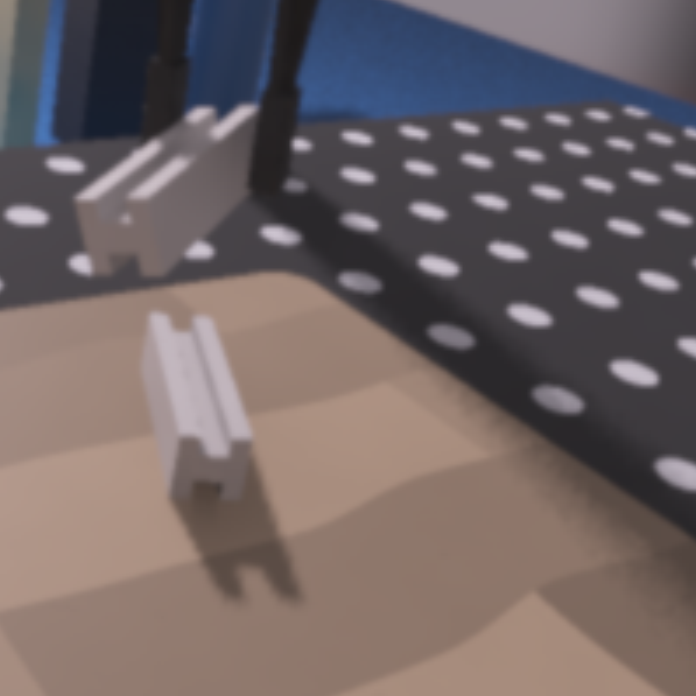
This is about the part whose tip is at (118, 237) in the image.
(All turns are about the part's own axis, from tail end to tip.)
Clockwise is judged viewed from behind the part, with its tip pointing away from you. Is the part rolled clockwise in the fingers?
yes

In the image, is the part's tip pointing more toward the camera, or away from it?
toward

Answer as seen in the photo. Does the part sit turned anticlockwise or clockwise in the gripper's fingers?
anticlockwise

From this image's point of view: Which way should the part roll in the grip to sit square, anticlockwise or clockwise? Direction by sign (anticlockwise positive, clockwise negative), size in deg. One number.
-18

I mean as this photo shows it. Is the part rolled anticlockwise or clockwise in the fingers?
anticlockwise
